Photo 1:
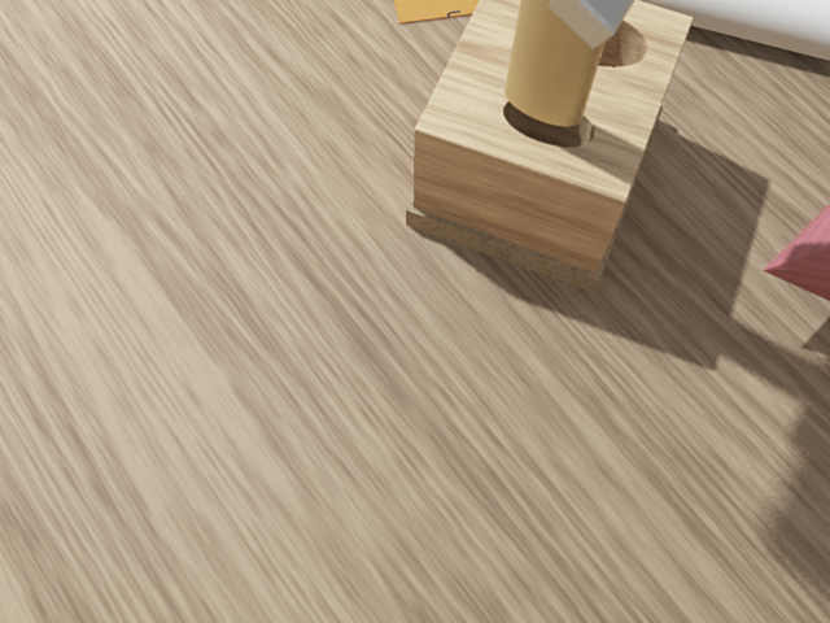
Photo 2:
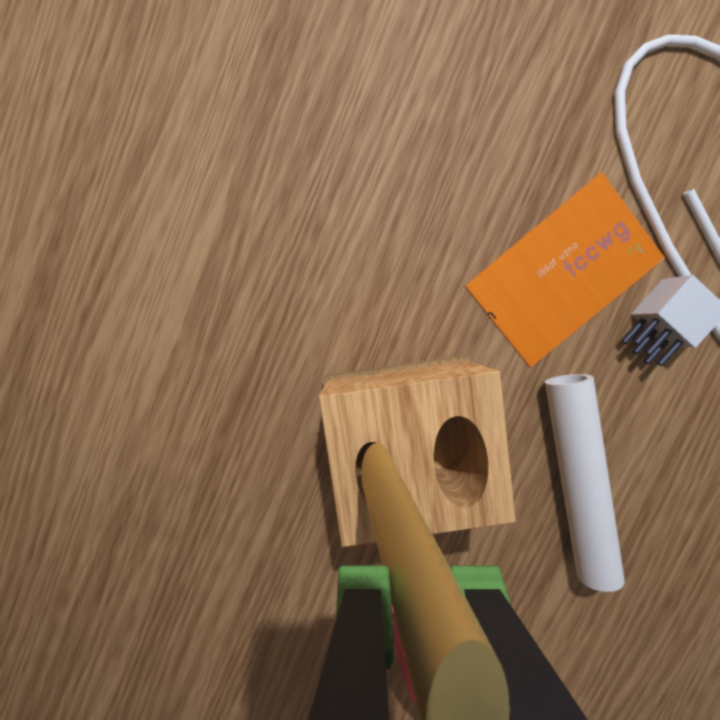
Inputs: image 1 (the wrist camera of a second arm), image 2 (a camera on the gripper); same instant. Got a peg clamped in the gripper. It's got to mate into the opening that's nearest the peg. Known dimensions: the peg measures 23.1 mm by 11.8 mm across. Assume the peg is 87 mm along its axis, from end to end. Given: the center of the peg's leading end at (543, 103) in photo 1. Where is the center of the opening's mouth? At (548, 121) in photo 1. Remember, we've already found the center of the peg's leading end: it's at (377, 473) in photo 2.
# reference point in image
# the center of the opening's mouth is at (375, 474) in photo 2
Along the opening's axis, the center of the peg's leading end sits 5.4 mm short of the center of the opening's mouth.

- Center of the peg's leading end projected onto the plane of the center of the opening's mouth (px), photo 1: (540, 116)
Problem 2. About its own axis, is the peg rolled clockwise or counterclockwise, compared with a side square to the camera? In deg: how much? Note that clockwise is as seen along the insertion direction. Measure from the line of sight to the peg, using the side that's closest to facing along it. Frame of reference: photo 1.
Clockwise, 16 deg
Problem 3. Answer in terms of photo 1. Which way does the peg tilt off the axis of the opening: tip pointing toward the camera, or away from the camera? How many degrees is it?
Toward, 5 deg
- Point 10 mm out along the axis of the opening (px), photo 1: (553, 98)
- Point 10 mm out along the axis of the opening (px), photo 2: (376, 485)
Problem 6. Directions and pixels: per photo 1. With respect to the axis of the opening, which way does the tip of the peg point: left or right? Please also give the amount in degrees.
Left, 1 deg
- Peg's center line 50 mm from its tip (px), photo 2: (407, 554)
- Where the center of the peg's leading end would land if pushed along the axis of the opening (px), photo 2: (376, 467)
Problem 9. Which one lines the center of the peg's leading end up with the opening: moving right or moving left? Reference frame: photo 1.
Right
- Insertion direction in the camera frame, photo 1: [-0.01, 0.42, 0.91]
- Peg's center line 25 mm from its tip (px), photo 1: (559, 34)
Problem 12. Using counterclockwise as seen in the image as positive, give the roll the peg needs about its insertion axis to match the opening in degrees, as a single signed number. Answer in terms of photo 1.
8
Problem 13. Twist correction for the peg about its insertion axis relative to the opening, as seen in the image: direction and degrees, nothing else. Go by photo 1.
counterclockwise 8°
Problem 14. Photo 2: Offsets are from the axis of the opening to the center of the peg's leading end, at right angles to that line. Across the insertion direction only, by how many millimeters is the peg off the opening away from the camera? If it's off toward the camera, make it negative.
-2.7 mm
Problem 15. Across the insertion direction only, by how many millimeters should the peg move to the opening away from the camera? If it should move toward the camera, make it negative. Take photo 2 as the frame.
+2.7 mm
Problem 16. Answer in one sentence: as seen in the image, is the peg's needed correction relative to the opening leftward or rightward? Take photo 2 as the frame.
Its needed correction is leftward.
